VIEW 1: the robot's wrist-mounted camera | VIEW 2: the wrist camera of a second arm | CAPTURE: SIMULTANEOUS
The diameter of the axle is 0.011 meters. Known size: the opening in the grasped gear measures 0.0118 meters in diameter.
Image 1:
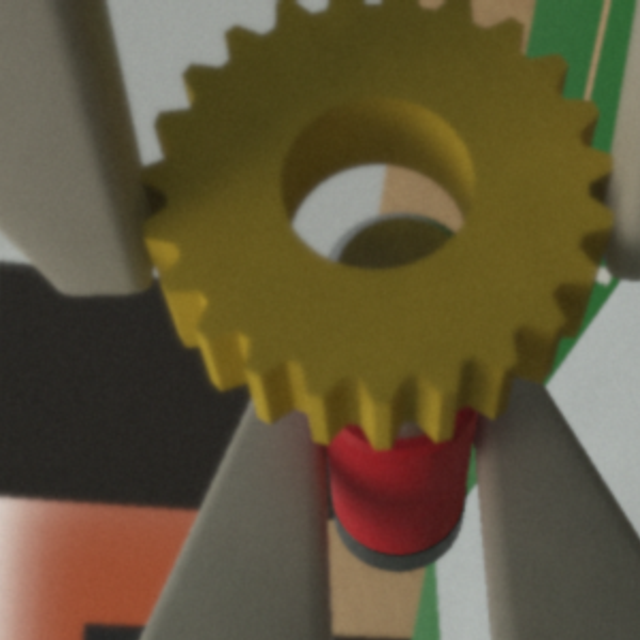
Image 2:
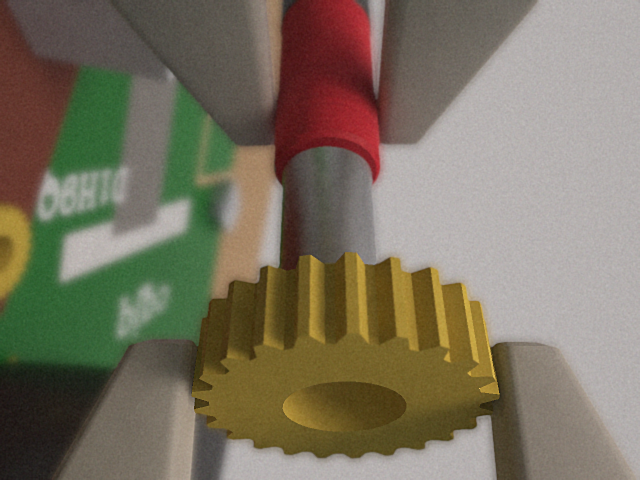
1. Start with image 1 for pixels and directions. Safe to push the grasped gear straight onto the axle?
Not yet. Move the grasped gear 1.5 mm right. Then slide it straight on.
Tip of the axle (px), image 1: [400, 275]
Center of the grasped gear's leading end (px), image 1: [378, 243]
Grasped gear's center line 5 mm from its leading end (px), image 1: [377, 205]
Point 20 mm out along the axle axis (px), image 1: [401, 106]
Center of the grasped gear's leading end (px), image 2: [342, 335]
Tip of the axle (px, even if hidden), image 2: [328, 299]
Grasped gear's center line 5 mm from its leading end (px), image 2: [343, 380]
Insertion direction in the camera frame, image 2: [0.00, -0.80, 0.60]
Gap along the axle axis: 4.3 mm
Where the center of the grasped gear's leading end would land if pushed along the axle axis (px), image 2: [341, 300]
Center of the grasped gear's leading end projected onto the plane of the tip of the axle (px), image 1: [379, 274]

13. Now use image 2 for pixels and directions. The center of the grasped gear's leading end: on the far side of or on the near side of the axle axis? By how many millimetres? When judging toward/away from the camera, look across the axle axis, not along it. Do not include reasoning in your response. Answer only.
Far side, 0.2 mm
